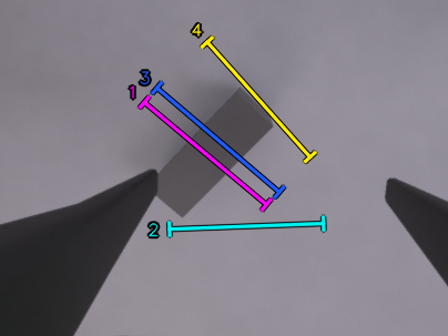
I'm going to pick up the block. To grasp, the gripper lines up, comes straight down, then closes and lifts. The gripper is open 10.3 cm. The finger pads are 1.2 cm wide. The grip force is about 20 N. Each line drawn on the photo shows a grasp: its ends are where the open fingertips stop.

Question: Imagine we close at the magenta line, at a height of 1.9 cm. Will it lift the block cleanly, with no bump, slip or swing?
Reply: Yes.
